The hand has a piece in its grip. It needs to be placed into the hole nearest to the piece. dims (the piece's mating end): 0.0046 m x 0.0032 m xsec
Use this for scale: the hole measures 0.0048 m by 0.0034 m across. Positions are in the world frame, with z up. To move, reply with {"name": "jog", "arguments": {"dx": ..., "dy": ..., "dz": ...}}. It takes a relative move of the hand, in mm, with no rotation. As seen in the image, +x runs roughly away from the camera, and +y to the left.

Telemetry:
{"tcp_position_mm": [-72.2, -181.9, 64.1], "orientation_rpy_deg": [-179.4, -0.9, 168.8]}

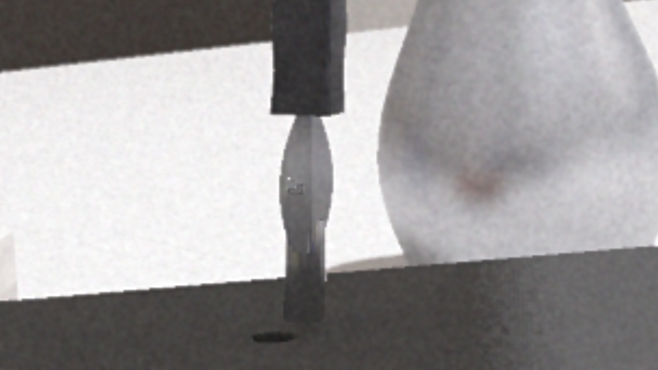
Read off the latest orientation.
[-179.4, -0.9, 168.8]
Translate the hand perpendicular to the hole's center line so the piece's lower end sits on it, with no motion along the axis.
{"name": "jog", "arguments": {"dx": -0.7, "dy": 2.8, "dz": 0.0}}
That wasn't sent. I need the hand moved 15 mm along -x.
{"name": "jog", "arguments": {"dx": -15.0, "dy": 0.0, "dz": 0.0}}
